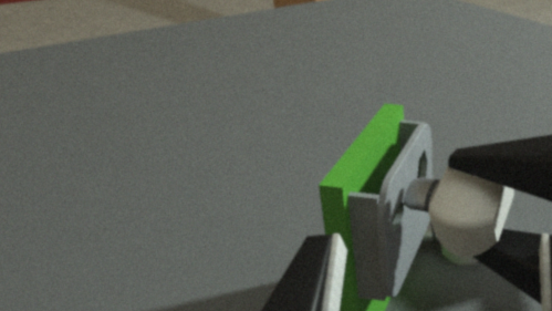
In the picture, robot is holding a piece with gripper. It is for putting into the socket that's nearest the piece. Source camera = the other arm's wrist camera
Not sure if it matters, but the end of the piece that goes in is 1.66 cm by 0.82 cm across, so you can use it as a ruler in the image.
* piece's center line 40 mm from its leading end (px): (501, 205)
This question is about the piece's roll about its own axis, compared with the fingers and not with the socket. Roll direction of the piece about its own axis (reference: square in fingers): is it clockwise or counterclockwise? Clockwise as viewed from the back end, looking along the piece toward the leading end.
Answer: counterclockwise
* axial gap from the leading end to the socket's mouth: 4 mm
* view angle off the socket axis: 75.1°
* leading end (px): (409, 192)
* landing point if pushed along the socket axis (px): (401, 191)
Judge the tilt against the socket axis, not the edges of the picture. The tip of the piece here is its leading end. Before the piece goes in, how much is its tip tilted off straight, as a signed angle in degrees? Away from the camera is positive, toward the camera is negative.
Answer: +9.2°
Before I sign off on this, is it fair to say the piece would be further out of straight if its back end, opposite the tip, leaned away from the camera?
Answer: No
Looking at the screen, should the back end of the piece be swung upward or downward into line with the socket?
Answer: upward
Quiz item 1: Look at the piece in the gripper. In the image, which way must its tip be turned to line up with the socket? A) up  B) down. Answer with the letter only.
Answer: B
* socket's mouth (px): (398, 216)
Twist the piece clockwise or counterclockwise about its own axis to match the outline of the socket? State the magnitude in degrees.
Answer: clockwise, 19.9°
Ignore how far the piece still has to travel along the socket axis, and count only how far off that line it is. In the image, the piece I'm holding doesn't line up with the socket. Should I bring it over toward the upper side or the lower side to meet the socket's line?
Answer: lower
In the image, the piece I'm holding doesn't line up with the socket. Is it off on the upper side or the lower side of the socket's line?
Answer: upper
